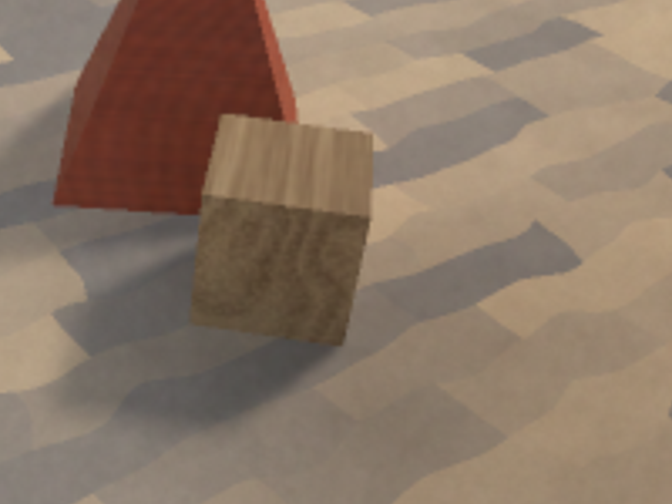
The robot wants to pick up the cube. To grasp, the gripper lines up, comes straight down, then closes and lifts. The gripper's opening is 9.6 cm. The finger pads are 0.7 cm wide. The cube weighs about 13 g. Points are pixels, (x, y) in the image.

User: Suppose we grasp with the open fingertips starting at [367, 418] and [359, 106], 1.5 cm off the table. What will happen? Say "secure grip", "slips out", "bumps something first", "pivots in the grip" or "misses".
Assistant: secure grip
